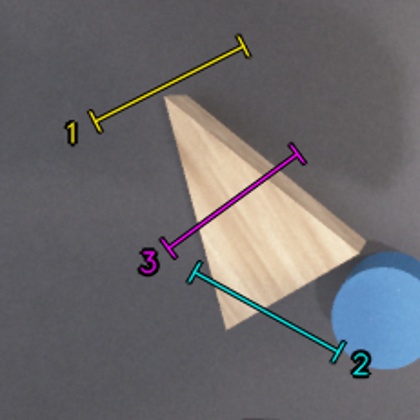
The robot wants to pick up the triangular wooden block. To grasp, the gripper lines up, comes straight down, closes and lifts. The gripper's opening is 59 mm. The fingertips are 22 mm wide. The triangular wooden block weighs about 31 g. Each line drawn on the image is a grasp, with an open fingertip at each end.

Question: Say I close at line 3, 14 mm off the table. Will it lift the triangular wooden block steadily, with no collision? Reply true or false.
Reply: true
